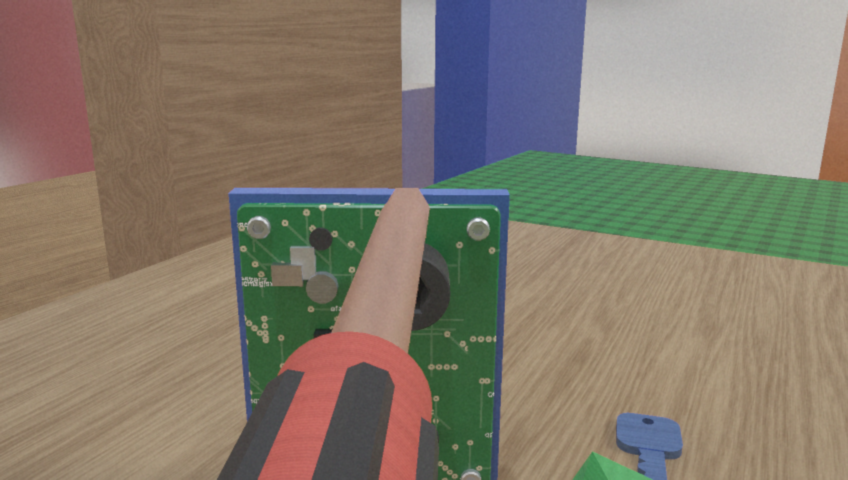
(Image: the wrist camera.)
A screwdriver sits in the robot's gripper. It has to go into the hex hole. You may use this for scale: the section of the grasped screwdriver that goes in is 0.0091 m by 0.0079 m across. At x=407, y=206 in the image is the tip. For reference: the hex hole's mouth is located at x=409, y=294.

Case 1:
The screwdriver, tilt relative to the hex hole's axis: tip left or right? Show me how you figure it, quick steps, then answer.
Tip at x=407, y=206
50 mm back along its center line: x=381, y=301
If it were straight, that would be at x=396, y=299
The difference has a component of 15.1 px left
At about 7.48 px/mm, that's 15.1 / 7.48 = 2.0 mm
Its tail end leans asin(2.0 / 50) = 2° that way, so its tip points right
Answer: Right

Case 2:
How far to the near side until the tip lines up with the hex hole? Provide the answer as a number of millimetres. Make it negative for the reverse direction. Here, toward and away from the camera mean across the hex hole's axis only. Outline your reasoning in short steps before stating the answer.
Tip at x=407, y=206, hex hole at x=409, y=294
Gap along the axis ≈ 14.3 mm
Pushed straight in, it lands at x=409, y=190
Its miss has a component of 103.7 px to the near side
Scale that way ≈ 4.16 px/mm
Offset = 103.7 / 4.16 = 24.9 mm
Answer: -24.9

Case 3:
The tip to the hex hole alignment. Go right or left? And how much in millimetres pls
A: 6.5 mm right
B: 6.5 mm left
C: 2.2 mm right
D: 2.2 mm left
C
